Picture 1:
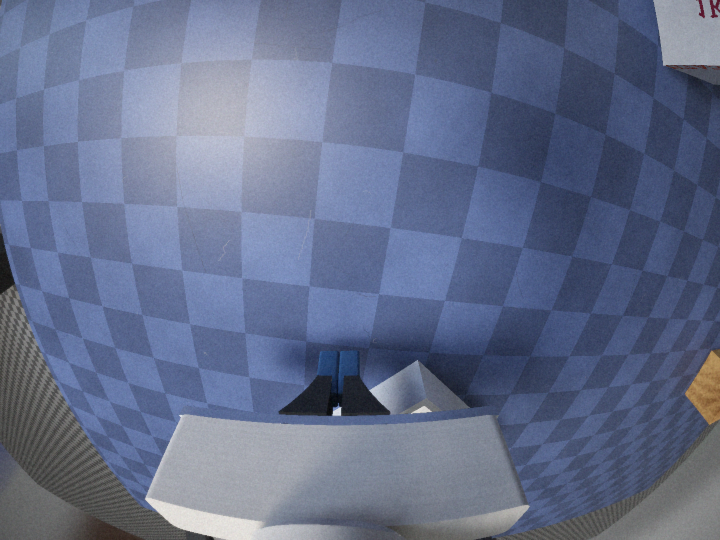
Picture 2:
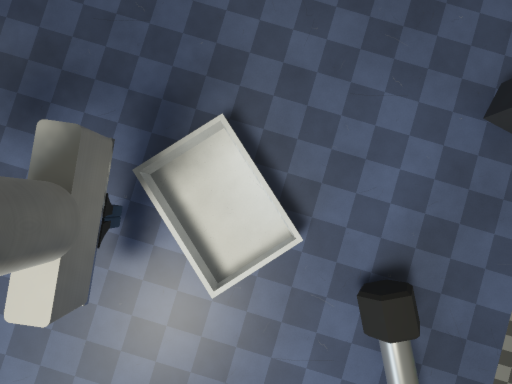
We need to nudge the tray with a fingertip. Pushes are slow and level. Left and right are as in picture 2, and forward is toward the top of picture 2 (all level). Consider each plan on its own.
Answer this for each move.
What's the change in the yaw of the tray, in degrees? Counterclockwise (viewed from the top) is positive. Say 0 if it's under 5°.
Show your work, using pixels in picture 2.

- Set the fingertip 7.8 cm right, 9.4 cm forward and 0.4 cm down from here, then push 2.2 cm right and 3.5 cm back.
Center of mass: (220, 204)
Path: (208, 109) to (232, 148)
Looking along the push, its line passes 3.6 cm left of the center of mass.
Pushing on the left turns it clockwise.
Answer: -15

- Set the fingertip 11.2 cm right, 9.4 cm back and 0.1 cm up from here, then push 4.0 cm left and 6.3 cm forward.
Center of mass: (220, 204)
Path: (246, 328) to (199, 252)
Looking along the push, its line passes 3.6 cm left of the center of mass.
Pushing on the left turns it clockwise.
Answer: -20

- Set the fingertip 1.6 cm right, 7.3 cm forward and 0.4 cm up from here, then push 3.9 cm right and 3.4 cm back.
Center of mass: (220, 204)
Path: (134, 130) to (179, 170)
Looking along the push, its line passes 0.1 cm right of the center of mass.
That leaves almost no lever to turn it.
Answer: 0

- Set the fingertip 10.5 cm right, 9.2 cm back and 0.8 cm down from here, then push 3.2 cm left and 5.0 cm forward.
Center of mass: (220, 204)
Path: (238, 321) to (202, 263)
Looking along the push, its line passes 4.1 cm left of the center of mass.
Pushing on the left turns it clockwise.
Answer: -17

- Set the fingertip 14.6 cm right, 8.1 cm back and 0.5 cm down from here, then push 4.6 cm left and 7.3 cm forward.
Center of mass: (220, 204)
Path: (286, 310) to (233, 225)
The line of the push goes through the center of mass.
That leaves almost no lever to turn it.
Answer: 0

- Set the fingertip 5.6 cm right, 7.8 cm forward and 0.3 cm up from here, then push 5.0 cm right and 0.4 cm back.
Center of mass: (220, 204)
Path: (180, 124) to (239, 129)
Looking along the push, its line passes 6.6 cm left of the center of mass.
Pushing on the left turns it clockwise.
Answer: -23
